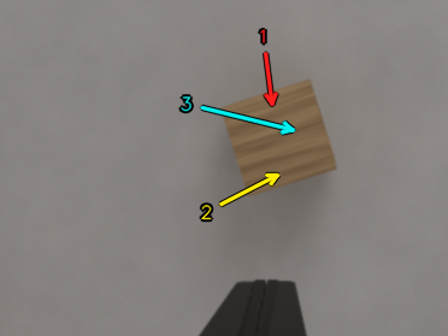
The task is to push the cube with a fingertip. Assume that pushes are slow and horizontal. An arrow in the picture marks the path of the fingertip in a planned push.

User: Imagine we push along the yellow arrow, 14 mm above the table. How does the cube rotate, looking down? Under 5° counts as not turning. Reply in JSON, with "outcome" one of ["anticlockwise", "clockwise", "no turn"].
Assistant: {"outcome": "anticlockwise"}
